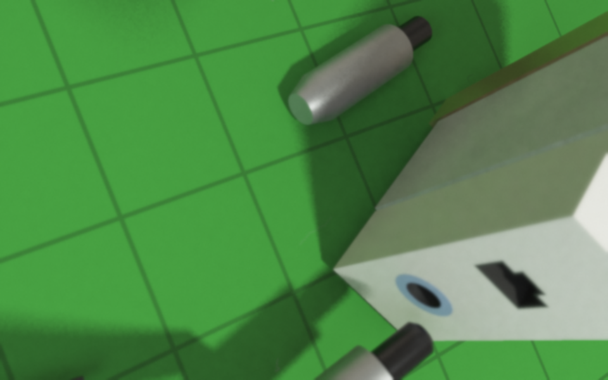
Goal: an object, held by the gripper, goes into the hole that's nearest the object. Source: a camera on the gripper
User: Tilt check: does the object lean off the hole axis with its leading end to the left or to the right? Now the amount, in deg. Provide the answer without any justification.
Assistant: Right, 18°

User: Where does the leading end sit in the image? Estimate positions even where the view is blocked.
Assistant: [424, 334]

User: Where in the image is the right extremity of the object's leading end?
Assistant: [433, 345]

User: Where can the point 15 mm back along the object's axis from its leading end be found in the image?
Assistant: [373, 375]

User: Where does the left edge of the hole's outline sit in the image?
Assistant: [406, 284]

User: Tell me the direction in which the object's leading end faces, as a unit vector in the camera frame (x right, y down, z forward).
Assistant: [0.79, -0.52, 0.33]

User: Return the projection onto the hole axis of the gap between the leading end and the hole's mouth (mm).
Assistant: 7.6 mm

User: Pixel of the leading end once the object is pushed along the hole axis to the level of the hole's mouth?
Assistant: [440, 307]
